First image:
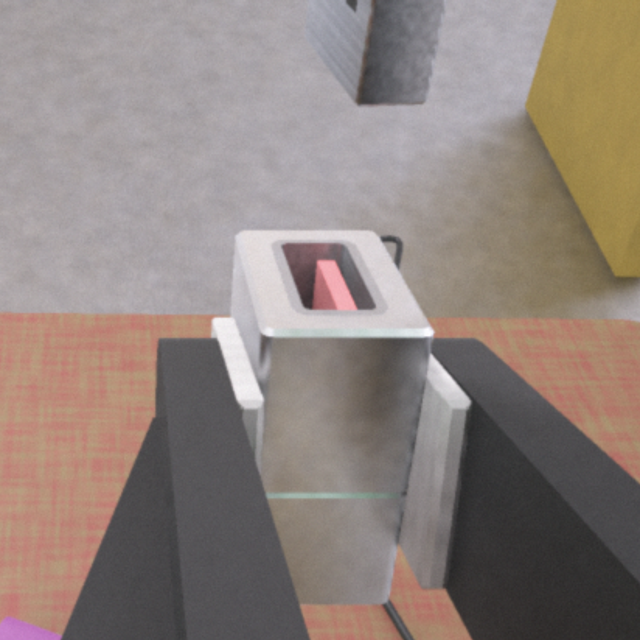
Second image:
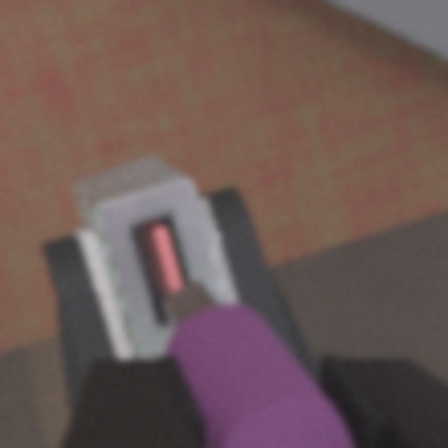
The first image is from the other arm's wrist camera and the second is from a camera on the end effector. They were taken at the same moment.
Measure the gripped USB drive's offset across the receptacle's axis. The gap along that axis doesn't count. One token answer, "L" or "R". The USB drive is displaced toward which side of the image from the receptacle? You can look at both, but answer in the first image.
R
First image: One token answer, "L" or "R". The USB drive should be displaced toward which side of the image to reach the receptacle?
L
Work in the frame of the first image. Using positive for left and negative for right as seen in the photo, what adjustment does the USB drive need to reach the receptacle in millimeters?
+0.9 mm
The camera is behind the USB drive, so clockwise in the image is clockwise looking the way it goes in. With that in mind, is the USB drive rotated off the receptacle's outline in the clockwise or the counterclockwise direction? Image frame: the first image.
It's rotated off in the counterclockwise direction.
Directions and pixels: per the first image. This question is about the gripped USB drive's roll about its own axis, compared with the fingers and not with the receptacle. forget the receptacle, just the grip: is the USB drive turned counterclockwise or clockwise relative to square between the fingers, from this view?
counterclockwise
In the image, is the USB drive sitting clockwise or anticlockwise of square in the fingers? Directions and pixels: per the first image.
anticlockwise
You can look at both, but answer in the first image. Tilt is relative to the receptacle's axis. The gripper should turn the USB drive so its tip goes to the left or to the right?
So the tip goes to the right.
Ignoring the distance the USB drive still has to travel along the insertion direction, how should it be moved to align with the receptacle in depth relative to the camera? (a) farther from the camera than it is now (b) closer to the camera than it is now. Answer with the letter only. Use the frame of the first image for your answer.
a
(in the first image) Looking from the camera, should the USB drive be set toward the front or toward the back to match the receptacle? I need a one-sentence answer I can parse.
It should be set toward the back.
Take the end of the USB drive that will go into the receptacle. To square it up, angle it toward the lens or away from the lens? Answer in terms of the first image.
Toward the lens
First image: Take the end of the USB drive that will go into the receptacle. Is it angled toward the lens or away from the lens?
Away from the lens
